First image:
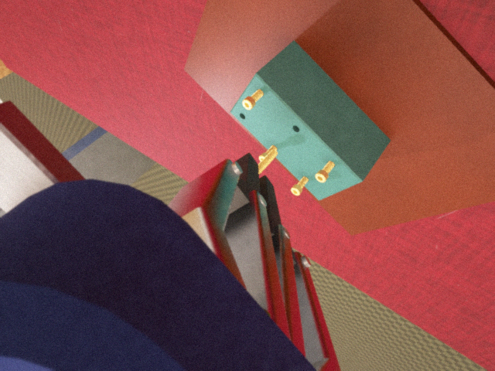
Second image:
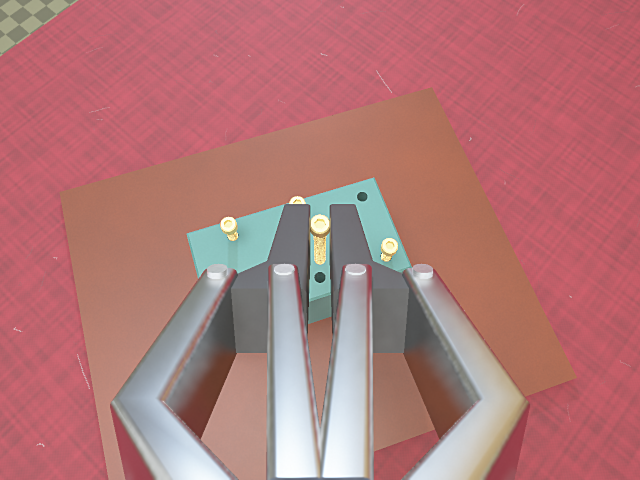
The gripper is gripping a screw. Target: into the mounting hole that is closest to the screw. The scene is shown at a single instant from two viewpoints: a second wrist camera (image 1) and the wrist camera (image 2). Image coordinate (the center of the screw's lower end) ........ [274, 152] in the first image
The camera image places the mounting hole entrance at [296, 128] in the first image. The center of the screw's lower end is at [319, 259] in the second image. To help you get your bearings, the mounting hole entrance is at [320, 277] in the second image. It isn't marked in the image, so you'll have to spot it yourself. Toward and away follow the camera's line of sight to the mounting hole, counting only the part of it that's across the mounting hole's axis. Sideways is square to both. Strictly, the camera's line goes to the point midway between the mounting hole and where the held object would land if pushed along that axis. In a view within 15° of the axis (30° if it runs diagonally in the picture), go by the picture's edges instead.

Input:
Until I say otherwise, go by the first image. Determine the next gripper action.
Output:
It's lined up and straight, so guide it straight in.
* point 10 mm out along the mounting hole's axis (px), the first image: [286, 139]
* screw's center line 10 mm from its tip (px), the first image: [263, 164]
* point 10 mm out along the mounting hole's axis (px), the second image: [320, 269]
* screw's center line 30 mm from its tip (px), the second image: [319, 226]
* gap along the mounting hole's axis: 20.6 mm
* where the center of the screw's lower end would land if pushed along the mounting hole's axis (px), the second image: [319, 277]
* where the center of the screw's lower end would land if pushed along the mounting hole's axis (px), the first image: [296, 128]

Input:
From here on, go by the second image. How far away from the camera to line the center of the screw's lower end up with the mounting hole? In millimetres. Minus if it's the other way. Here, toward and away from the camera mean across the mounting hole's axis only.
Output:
0.0

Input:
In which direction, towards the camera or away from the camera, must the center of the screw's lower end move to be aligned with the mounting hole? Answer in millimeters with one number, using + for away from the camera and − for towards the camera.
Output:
0.0
